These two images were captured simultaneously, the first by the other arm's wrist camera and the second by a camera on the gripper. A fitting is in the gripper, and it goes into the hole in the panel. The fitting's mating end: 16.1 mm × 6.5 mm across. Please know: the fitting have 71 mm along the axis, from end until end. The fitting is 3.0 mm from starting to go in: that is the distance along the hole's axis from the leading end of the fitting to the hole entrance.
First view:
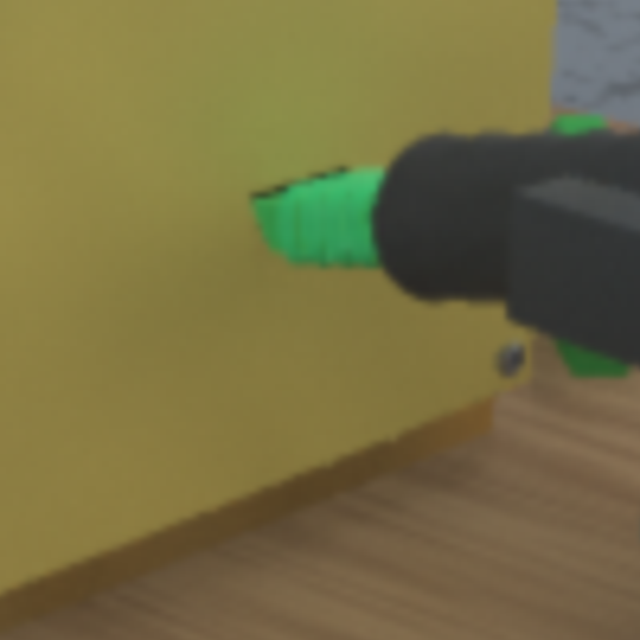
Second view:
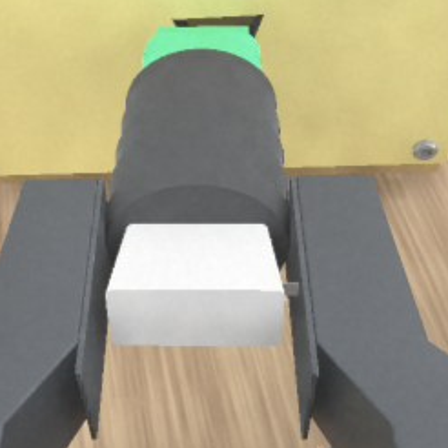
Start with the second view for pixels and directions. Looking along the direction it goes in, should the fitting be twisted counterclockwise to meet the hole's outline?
Yes.
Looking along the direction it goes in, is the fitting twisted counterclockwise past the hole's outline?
No.
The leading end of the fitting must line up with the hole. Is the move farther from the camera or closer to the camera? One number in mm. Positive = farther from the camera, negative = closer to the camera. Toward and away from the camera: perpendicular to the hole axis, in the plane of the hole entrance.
0
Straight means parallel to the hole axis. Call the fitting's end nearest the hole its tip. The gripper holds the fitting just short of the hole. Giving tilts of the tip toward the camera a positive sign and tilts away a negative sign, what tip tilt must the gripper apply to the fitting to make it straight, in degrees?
+17°
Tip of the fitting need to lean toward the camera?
Yes
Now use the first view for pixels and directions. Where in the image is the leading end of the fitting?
[299, 216]
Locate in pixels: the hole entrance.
[300, 204]
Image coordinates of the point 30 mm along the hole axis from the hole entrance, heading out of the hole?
[474, 282]
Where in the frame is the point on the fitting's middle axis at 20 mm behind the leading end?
[417, 217]
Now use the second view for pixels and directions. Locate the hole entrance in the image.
[218, 32]
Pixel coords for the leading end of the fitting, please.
[202, 43]
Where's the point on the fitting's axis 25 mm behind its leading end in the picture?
[200, 110]
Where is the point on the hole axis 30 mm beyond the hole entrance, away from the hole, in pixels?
[213, 157]
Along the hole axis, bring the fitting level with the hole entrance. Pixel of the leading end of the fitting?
[203, 32]
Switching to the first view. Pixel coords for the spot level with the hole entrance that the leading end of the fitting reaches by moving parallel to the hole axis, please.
[283, 209]
